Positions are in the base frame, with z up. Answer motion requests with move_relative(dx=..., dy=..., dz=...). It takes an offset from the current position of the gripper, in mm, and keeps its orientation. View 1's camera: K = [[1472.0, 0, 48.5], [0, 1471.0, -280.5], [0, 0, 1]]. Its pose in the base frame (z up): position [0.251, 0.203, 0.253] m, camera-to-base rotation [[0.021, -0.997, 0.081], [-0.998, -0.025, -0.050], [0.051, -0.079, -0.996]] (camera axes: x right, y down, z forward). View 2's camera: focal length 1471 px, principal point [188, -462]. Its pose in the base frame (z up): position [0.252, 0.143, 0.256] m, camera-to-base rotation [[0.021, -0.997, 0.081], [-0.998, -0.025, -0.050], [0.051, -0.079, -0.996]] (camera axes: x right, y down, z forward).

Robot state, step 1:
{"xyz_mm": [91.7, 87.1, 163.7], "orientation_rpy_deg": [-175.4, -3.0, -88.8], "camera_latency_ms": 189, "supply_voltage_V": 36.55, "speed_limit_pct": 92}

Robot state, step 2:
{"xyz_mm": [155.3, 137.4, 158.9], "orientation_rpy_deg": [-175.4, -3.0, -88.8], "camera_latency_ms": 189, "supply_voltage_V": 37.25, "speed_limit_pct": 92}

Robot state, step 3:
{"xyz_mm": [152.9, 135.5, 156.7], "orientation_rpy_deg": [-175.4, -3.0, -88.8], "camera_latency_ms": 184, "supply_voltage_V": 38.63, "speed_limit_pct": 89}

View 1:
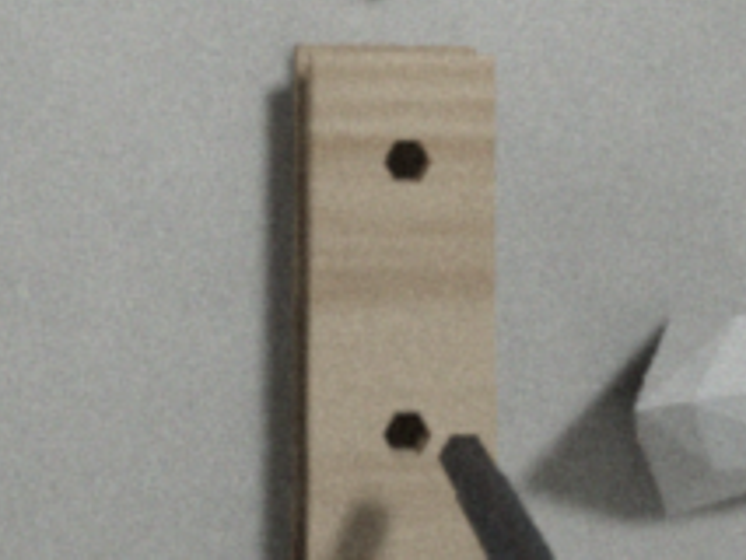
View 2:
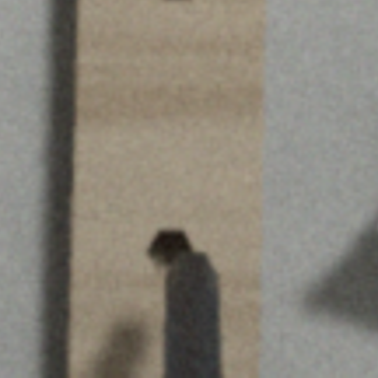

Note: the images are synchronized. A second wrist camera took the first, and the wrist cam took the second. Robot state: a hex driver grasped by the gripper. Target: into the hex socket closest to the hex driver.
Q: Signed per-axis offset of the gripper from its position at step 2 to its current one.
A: [-2.4, -1.9, -2.2]
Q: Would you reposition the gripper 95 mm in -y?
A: move_relative(dx=0.0, dy=-95.0, dz=0.0)
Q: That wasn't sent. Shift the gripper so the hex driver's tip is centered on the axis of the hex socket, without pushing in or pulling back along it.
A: move_relative(dx=-4.9, dy=2.3, dz=0.0)
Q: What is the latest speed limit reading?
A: 89%
